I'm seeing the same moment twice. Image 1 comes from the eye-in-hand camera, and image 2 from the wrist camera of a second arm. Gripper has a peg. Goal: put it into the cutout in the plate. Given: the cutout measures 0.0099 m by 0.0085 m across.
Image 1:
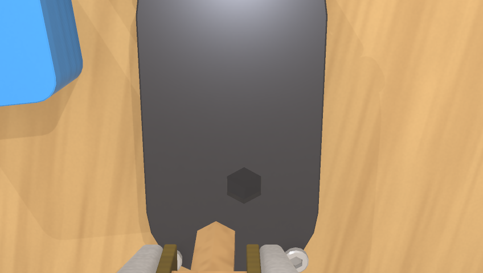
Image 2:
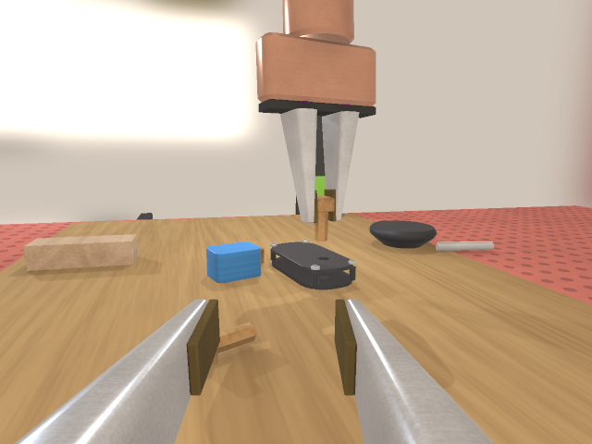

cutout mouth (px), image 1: (244, 185)
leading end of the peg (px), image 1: (216, 240)
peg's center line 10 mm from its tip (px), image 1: (213, 264)
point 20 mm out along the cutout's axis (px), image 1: (244, 221)
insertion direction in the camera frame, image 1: [0.00, -0.30, 0.96]
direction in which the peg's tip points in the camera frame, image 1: [0.01, -0.31, 0.95]
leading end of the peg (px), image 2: (321, 240)
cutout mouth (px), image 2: (323, 258)
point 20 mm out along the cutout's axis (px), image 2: (324, 233)
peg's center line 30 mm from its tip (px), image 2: (322, 200)
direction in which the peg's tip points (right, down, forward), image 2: [-0.01, 0.98, 0.20]
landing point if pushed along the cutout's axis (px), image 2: (320, 261)
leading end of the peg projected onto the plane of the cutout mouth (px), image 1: (218, 208)

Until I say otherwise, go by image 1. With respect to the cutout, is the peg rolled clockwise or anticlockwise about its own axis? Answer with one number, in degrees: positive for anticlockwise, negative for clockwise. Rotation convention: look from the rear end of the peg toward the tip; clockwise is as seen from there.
0.0

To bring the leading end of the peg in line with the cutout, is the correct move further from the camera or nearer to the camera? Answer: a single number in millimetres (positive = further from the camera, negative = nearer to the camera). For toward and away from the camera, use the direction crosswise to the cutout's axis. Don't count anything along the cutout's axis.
-6.4

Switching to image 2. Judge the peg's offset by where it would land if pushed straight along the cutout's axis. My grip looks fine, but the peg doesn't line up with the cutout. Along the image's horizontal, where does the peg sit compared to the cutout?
To the left of it.

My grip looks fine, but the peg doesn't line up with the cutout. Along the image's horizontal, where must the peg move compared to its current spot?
To the right of it.
